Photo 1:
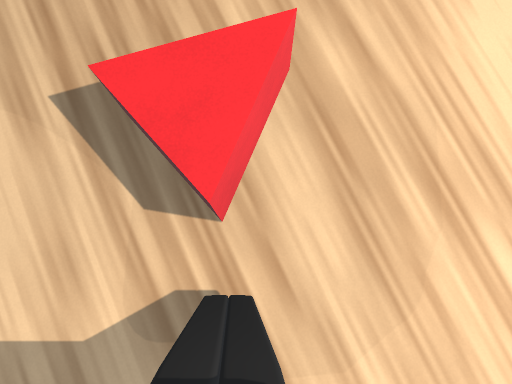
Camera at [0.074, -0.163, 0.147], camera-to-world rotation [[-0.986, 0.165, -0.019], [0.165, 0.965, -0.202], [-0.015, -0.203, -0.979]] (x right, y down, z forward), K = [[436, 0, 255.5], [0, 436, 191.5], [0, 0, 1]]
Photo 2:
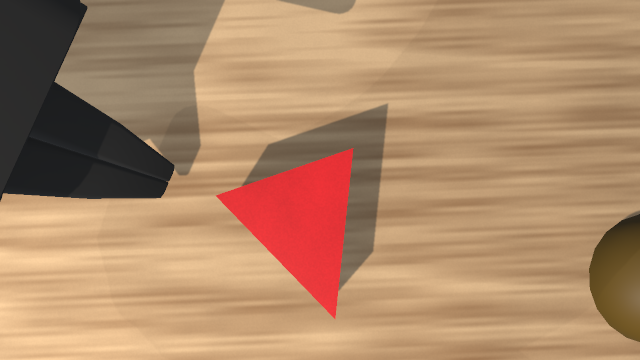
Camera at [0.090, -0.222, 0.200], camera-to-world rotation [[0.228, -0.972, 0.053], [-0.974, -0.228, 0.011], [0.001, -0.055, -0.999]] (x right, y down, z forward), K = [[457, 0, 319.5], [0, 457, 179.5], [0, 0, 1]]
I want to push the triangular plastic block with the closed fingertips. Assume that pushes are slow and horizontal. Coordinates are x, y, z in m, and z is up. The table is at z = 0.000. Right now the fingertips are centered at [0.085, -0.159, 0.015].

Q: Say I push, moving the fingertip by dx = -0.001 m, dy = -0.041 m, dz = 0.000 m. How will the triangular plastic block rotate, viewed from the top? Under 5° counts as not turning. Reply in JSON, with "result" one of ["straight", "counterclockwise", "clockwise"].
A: {"result": "straight"}

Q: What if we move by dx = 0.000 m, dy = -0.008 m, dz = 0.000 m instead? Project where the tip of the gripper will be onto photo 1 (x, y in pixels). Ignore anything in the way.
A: [224, 274]

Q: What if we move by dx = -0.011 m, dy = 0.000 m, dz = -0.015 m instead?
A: [265, 292]
